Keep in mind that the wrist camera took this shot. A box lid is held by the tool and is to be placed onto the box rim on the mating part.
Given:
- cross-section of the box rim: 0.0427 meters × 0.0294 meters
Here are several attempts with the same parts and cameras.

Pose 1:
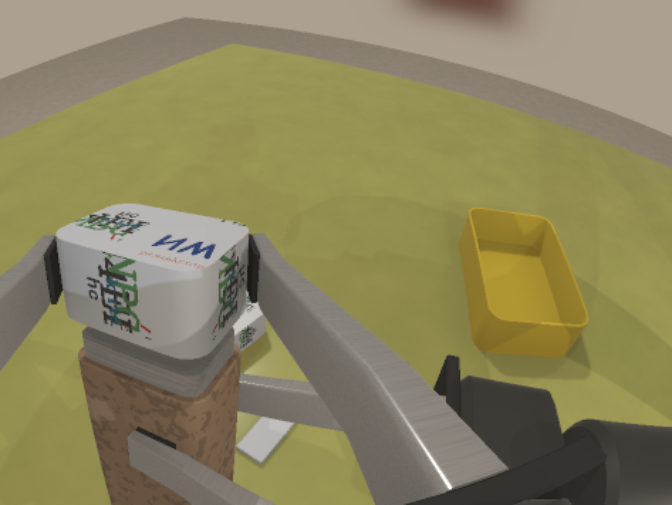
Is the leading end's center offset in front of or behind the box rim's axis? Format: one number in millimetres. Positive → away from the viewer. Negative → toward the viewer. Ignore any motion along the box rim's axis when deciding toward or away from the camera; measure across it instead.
0

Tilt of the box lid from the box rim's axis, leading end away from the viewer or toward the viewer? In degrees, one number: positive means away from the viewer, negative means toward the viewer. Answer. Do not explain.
0

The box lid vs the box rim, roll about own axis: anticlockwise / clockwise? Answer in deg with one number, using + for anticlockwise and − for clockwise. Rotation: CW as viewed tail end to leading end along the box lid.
0

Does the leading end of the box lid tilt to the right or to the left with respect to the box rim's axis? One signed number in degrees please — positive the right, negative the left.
0
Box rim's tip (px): (157, 332)

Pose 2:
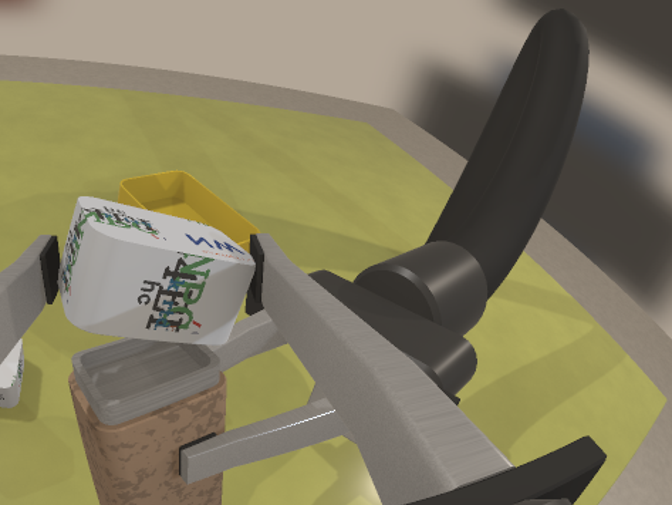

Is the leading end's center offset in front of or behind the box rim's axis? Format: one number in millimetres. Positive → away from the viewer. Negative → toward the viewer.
0

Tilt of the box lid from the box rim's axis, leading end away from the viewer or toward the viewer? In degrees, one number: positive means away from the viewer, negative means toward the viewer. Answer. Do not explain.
-5

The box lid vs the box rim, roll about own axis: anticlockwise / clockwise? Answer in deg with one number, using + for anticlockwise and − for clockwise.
-10

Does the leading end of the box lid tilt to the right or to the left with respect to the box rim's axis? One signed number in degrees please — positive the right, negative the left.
-19
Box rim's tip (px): (144, 360)

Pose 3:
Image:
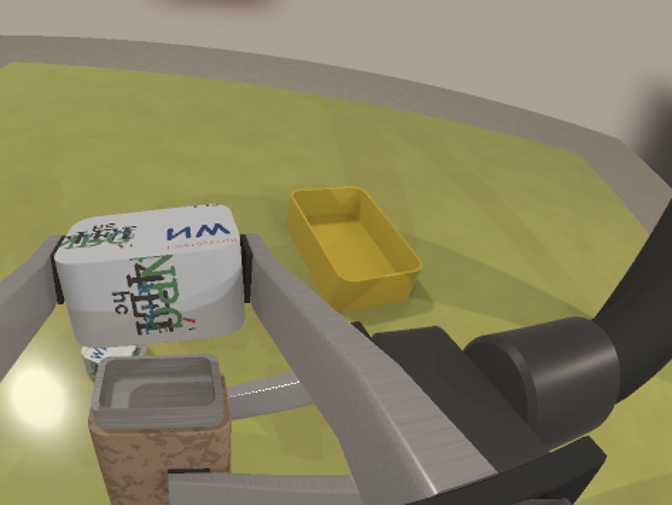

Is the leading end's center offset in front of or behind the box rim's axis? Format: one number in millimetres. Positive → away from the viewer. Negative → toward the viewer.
0

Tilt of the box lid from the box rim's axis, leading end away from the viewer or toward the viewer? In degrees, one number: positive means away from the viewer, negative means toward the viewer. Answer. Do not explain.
-1

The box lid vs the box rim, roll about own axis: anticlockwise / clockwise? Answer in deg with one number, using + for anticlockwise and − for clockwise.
0

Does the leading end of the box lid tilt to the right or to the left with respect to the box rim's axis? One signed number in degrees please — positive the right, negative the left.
4
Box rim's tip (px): (157, 381)

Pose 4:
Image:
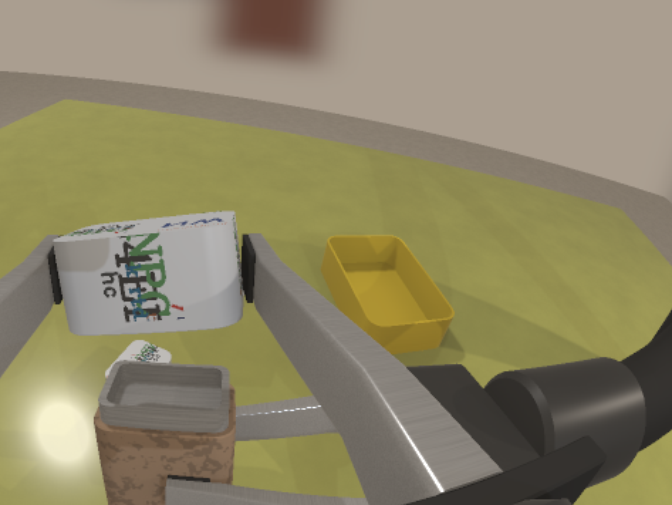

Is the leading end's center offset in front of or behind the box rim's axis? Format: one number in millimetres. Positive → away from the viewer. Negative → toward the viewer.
-8

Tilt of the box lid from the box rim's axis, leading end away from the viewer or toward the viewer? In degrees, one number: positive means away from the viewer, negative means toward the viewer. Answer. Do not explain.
-8

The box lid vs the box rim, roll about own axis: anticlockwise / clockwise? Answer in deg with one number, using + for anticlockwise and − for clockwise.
-3

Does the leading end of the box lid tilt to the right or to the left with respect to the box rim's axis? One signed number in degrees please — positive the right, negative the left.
7
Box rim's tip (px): (166, 385)

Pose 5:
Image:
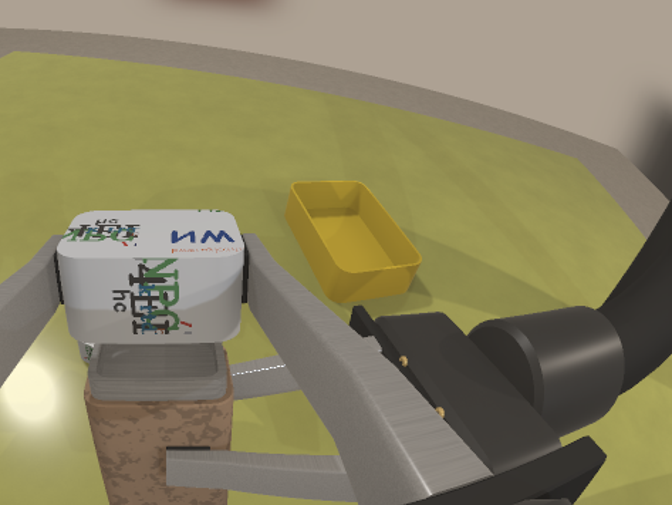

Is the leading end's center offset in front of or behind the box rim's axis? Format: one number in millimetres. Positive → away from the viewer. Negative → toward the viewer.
0

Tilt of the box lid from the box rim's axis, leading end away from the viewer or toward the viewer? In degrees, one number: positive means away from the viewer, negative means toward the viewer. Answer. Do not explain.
0

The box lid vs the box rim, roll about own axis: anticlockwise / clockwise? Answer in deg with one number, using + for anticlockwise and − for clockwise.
0

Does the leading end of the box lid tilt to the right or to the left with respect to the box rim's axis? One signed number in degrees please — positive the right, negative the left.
0
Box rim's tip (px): (157, 352)

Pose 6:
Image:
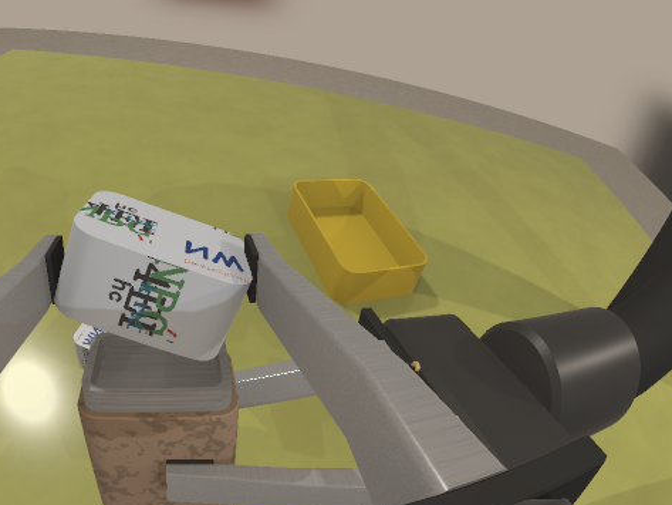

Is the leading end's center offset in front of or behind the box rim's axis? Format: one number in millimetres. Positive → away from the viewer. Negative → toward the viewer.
10

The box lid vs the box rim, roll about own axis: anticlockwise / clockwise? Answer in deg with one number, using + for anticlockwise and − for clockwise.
-5

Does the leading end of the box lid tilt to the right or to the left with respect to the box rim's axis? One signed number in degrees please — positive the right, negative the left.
-19
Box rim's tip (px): (156, 359)

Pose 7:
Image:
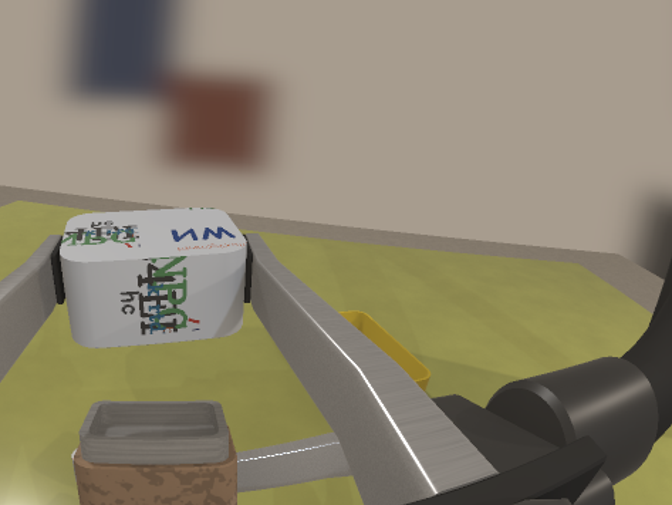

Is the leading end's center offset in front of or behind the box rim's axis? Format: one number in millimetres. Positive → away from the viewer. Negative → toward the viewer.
6

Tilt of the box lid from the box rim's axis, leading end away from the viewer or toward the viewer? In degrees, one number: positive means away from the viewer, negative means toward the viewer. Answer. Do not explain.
22

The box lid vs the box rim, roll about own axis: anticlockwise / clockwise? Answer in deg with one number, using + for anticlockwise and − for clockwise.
8

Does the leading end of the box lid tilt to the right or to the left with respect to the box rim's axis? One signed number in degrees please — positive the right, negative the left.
2
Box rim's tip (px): (154, 418)

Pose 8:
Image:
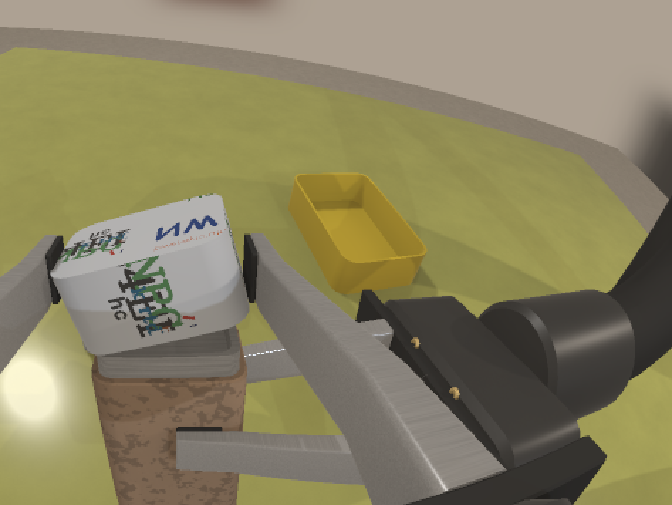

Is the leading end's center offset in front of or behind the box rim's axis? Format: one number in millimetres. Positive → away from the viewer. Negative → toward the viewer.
0

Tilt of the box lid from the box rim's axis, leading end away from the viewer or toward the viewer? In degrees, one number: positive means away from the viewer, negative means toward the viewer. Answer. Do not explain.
0

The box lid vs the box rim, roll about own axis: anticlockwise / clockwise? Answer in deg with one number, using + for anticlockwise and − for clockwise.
-3

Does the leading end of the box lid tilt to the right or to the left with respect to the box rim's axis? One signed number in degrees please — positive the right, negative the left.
16
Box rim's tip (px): (168, 328)
